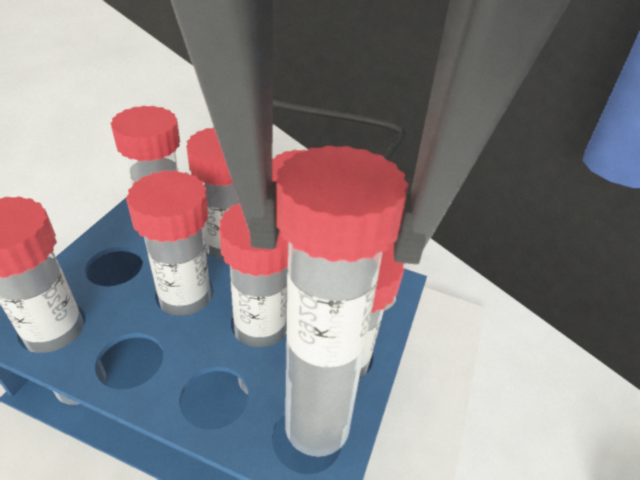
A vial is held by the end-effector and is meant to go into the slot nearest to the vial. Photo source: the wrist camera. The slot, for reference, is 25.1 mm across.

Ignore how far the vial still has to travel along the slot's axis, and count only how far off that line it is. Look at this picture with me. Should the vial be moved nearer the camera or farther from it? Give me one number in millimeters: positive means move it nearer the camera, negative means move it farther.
+1.6 mm
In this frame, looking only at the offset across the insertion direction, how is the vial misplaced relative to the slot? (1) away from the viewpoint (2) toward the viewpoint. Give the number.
1
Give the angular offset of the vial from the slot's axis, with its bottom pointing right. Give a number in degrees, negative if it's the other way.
2
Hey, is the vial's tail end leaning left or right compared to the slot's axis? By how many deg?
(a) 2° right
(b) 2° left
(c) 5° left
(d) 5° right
b
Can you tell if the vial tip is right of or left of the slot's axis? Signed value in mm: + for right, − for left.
2.8
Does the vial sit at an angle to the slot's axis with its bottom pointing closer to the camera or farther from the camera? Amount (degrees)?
4° closer
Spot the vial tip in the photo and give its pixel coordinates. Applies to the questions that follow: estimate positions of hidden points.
(317, 426)
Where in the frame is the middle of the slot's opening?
(307, 437)
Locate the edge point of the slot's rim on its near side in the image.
(301, 473)
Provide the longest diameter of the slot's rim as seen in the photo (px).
71
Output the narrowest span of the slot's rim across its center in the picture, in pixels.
69
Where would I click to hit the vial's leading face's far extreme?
(321, 400)
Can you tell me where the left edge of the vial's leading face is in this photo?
(289, 421)
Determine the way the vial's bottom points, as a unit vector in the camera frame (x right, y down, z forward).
[-0.06, 0.77, 0.64]
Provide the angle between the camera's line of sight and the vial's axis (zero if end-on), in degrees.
29
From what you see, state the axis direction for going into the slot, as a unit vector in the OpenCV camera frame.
[-0.08, 0.73, 0.68]
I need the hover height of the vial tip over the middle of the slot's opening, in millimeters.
6.3
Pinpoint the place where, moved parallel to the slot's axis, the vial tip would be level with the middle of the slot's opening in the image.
(315, 434)
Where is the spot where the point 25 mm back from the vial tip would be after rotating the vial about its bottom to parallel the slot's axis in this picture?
(323, 389)
